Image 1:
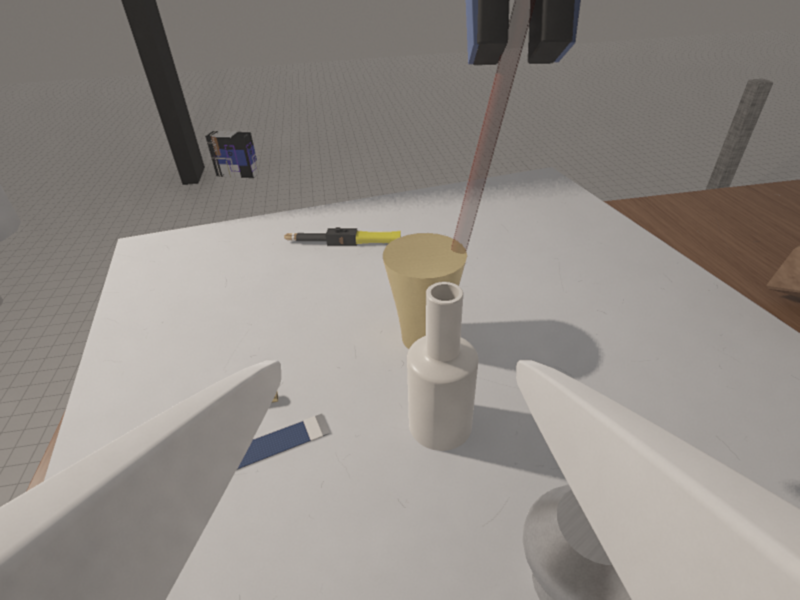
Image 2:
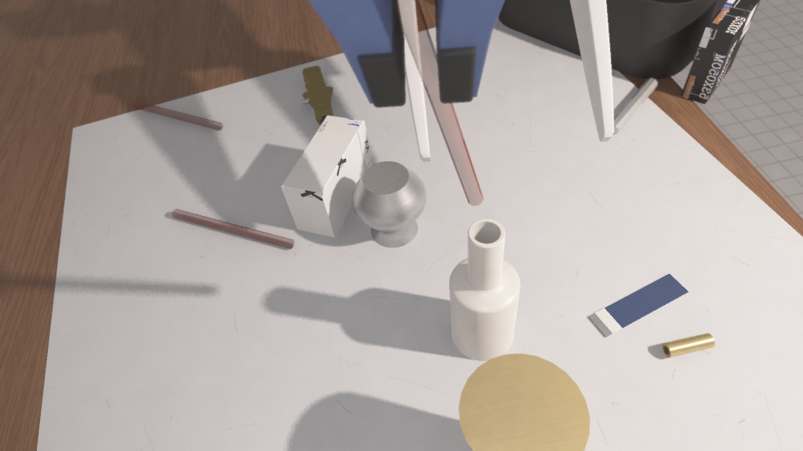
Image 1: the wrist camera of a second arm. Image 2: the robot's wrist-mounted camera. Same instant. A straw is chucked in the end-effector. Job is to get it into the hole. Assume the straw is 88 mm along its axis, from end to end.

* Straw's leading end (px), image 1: (458, 250)
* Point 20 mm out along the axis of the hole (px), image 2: (487, 198)
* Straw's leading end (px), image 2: (475, 199)
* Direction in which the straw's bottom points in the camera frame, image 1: [-0.18, 0.86, 0.48]
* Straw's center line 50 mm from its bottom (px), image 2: (443, 108)
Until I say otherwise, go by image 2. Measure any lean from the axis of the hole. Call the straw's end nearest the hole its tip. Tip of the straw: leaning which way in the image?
Right
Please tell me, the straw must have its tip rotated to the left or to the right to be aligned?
To the left.
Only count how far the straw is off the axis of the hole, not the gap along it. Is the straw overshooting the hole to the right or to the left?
left
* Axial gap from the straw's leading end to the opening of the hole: 19.6 mm
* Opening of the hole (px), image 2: (486, 232)
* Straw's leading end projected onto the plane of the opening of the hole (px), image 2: (475, 232)
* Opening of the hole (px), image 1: (444, 292)
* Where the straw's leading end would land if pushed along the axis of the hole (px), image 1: (456, 292)
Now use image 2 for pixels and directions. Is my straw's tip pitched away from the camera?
Yes.
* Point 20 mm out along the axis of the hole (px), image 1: (446, 249)
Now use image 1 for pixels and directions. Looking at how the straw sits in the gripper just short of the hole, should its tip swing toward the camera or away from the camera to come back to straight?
Its tip should swing 10° away from the camera.
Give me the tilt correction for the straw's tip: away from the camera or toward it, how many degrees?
Away from the camera, 10°
